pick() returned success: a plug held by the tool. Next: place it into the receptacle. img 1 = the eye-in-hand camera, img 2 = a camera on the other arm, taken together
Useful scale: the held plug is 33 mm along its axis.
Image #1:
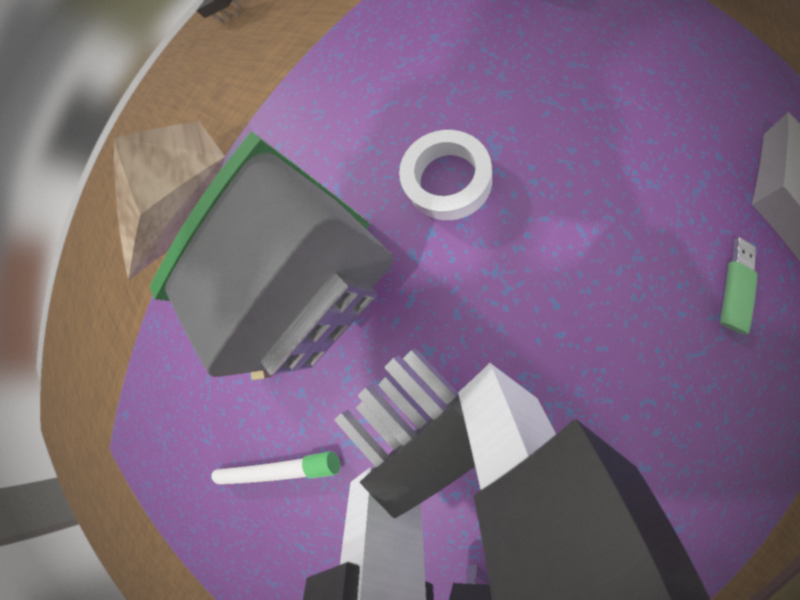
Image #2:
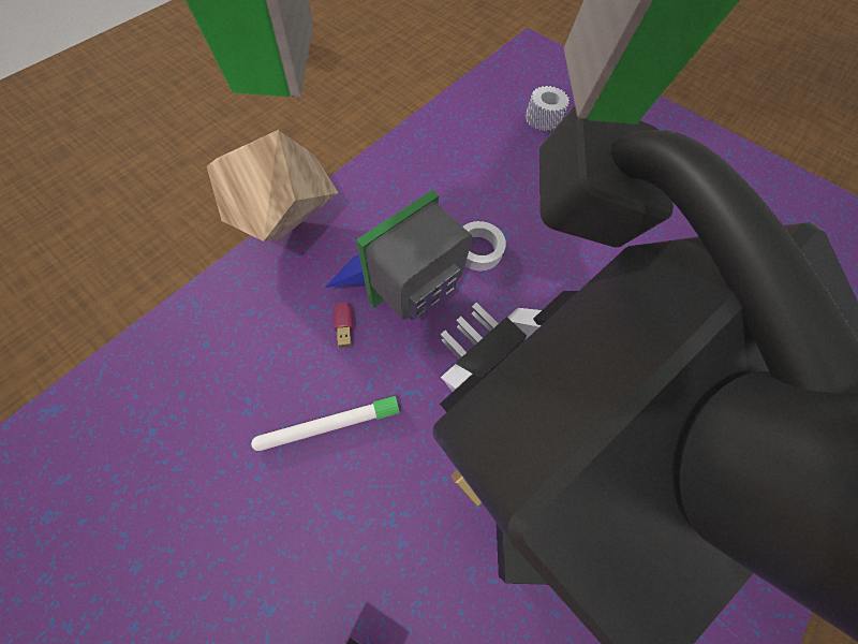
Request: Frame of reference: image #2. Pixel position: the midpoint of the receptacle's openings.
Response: (437, 295)

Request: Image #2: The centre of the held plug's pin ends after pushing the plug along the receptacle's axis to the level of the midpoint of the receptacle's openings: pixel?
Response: (435, 299)

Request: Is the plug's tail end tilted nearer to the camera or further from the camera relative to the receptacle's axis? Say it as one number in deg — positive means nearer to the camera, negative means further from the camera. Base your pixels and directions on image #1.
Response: 1

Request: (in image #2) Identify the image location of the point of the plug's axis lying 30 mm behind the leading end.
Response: (495, 359)

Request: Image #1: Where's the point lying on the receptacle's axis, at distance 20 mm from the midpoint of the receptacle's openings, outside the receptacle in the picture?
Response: (371, 385)

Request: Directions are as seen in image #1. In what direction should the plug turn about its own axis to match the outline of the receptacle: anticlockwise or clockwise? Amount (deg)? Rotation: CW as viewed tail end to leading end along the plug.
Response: Clockwise, 9°

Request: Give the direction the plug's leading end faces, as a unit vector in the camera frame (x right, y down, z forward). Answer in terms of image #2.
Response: [-0.65, -0.69, 0.31]

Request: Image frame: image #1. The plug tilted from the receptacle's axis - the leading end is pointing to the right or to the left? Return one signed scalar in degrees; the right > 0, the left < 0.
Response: 0

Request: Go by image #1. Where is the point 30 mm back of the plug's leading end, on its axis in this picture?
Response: (446, 460)

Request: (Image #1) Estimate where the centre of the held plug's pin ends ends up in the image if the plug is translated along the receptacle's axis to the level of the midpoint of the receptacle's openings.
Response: (331, 335)

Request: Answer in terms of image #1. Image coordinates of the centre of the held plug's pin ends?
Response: (375, 384)

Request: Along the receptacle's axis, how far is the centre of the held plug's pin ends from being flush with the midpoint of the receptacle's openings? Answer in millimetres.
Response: 19.9 mm

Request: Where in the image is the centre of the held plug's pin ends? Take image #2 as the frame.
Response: (458, 322)

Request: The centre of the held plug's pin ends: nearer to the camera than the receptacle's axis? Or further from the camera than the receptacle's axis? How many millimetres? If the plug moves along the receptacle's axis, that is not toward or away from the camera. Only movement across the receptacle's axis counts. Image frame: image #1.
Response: Further, 3.9 mm

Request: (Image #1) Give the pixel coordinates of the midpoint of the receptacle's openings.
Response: (326, 333)

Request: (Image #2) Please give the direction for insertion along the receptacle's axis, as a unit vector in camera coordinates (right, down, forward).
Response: [-0.65, -0.70, 0.29]

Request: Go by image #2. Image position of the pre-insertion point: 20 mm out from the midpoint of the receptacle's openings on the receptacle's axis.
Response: (460, 319)
